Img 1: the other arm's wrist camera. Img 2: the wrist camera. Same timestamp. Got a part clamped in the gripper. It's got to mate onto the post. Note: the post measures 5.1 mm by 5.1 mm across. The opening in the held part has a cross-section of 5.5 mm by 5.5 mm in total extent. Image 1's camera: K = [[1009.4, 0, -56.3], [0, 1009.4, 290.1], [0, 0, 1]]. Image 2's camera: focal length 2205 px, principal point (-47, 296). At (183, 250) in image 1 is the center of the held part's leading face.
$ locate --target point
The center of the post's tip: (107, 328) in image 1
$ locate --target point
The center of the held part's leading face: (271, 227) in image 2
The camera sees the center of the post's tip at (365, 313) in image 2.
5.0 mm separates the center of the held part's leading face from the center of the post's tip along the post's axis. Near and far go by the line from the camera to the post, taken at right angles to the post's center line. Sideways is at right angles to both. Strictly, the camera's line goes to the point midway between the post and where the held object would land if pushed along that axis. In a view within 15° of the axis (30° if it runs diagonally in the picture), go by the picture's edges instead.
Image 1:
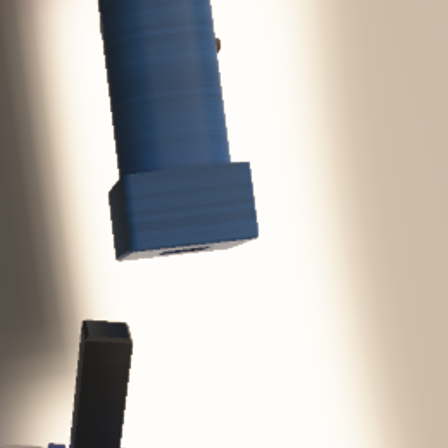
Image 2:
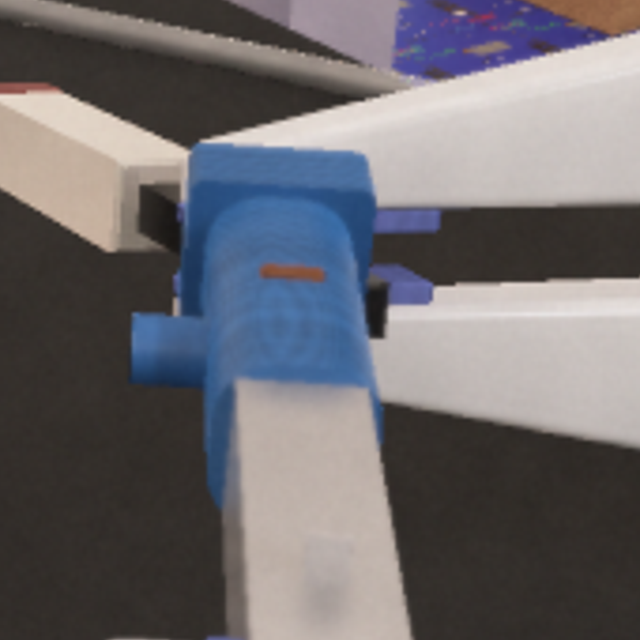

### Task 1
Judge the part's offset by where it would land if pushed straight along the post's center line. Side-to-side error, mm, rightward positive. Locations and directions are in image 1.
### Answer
7.2 mm

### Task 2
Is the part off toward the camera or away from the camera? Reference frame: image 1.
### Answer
away from the camera

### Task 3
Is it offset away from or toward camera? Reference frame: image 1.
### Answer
Away

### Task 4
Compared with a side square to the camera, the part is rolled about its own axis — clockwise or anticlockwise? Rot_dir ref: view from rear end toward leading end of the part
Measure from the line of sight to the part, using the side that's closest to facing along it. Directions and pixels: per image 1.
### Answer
Anticlockwise

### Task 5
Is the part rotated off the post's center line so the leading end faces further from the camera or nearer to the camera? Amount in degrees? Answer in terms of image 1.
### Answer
Nearer, 23.1 degrees

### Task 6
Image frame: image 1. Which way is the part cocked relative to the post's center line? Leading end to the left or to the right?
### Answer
Right

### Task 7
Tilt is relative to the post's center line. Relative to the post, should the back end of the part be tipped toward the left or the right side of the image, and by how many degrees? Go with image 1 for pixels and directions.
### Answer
Toward the right side, 13.9 degrees
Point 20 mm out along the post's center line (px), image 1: (128, 147)
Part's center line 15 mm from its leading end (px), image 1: (168, 124)
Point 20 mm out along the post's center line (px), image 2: (494, 380)
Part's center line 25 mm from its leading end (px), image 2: (285, 363)
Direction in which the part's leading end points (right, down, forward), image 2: [0.09, -0.42, 0.90]
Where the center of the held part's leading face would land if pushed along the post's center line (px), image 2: (243, 213)
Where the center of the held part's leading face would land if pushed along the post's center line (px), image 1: (178, 290)
